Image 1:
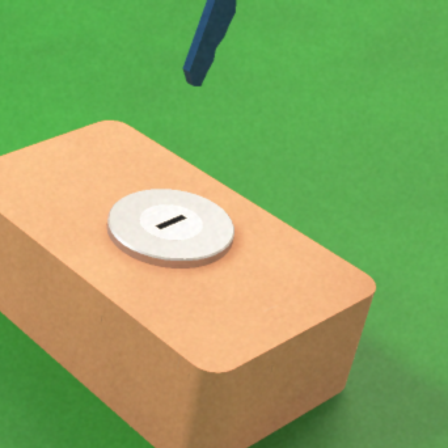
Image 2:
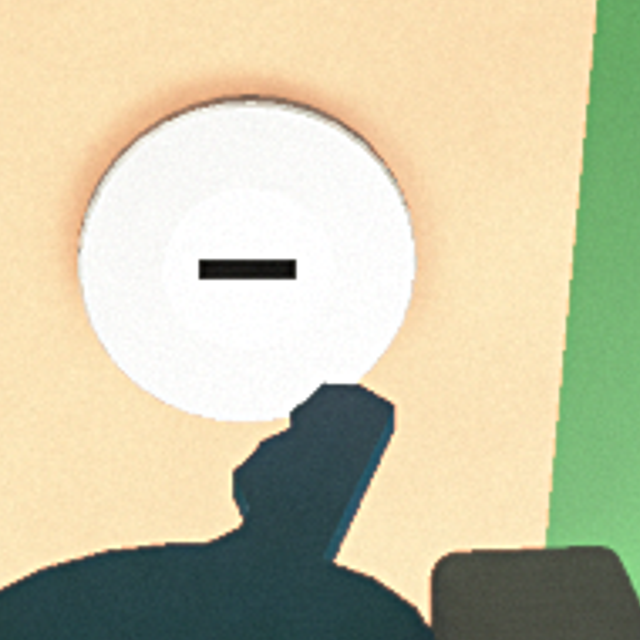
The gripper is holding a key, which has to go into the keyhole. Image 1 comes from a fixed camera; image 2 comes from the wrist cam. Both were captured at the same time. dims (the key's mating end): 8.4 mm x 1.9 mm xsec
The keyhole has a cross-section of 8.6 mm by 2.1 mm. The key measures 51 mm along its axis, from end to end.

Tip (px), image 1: (193, 84)
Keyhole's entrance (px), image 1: (171, 222)
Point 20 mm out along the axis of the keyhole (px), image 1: (182, 145)
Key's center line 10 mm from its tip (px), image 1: (211, 36)
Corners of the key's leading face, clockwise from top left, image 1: (186, 82), (194, 82), (201, 86), (193, 86)
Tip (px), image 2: (341, 395)
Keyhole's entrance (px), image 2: (247, 269)
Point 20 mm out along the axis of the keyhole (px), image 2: (259, 358)
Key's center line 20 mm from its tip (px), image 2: (273, 522)
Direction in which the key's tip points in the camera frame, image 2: [0.28, -0.39, 0.88]
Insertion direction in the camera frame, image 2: [-0.01, -0.41, 0.91]
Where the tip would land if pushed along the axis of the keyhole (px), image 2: (302, 219)
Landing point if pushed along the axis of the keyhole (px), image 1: (170, 237)
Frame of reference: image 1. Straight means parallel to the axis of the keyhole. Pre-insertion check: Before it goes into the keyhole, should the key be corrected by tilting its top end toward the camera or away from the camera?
Its top end should be tilted 12.4° toward the camera.
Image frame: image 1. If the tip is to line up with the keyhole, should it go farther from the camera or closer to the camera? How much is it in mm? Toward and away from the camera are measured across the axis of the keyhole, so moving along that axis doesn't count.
6.4 mm farther
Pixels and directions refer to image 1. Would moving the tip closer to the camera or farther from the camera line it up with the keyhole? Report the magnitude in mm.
6.4 mm farther
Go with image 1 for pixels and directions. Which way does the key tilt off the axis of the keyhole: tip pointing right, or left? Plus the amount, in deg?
11.2 deg left
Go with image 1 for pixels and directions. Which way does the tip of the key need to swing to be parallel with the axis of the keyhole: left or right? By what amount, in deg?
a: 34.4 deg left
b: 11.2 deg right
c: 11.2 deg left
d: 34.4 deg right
b
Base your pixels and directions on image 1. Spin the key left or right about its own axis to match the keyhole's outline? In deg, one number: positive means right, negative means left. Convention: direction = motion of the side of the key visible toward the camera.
-2.5
